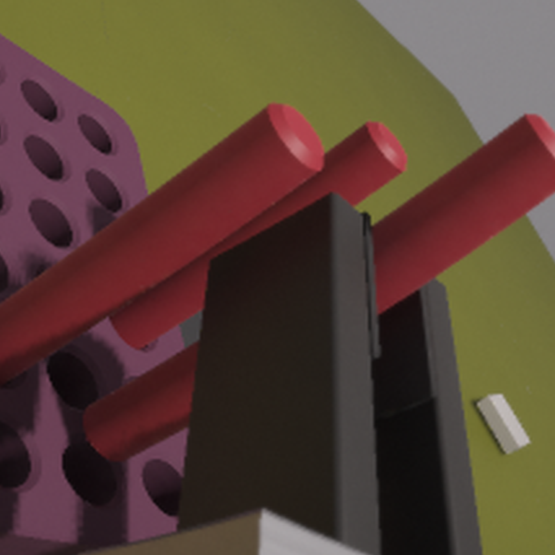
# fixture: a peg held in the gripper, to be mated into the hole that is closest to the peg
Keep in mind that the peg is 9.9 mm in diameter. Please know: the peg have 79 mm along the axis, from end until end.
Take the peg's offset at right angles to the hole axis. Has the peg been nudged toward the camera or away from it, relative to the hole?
Away from it

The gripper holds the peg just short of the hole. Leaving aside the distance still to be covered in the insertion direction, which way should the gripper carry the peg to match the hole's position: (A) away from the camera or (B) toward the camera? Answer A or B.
B

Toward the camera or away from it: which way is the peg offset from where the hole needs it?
Away

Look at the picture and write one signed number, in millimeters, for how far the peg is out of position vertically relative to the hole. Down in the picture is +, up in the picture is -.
-4.2 mm

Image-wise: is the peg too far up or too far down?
Too far up
